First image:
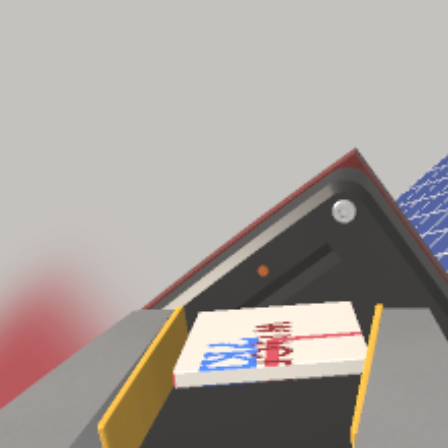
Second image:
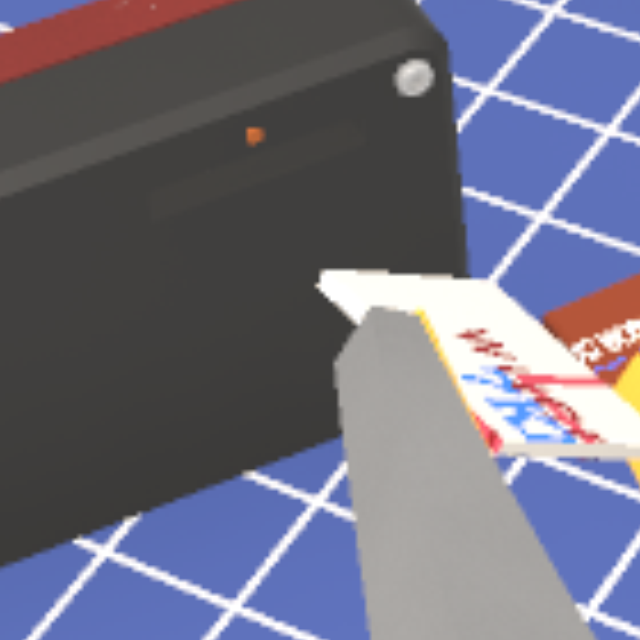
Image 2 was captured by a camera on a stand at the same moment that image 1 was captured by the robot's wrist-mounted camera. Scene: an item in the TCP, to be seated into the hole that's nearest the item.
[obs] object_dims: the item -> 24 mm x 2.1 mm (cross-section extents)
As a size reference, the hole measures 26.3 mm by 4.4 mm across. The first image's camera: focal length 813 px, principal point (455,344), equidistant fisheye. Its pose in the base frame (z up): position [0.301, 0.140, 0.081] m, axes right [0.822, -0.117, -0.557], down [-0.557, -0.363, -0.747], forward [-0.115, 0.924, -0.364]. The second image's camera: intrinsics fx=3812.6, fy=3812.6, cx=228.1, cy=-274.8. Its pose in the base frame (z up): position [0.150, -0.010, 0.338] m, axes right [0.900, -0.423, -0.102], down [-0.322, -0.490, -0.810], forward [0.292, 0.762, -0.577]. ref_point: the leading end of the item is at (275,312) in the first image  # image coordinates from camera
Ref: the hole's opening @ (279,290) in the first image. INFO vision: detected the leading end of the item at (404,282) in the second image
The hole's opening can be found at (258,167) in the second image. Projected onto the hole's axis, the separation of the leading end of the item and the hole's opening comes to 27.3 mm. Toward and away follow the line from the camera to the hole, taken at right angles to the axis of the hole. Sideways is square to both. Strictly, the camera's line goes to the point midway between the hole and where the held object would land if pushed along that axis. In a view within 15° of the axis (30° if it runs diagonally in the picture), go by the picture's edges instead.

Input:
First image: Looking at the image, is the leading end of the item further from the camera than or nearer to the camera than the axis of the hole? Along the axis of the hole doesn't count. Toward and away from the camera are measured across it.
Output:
nearer
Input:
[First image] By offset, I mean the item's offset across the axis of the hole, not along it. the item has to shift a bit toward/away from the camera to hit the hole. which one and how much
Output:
away, 6.3 mm
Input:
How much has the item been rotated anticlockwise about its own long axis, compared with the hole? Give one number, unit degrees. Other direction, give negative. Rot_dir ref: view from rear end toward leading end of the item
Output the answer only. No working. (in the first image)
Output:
-33.8
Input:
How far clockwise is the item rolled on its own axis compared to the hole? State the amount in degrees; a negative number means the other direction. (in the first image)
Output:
33.8
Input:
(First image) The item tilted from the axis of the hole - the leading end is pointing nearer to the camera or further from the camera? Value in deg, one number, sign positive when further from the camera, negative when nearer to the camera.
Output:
9.1
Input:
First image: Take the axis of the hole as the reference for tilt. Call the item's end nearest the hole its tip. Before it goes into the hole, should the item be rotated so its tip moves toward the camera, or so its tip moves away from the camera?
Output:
It should be rotated so its tip moves toward the camera.
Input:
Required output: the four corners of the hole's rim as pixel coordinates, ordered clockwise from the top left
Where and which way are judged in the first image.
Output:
(220,319), (327,242), (341,260), (234,337)
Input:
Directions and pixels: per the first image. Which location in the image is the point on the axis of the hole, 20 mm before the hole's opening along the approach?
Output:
(265,329)
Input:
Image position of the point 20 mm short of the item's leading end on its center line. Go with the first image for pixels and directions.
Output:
(273,346)
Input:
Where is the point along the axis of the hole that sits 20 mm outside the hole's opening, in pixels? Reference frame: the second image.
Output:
(331,278)
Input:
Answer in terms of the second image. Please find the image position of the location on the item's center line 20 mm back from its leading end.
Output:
(515,385)
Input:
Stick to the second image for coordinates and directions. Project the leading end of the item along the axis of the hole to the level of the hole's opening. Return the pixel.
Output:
(301,131)
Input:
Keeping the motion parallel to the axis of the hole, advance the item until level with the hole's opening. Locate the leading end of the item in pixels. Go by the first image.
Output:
(292,262)
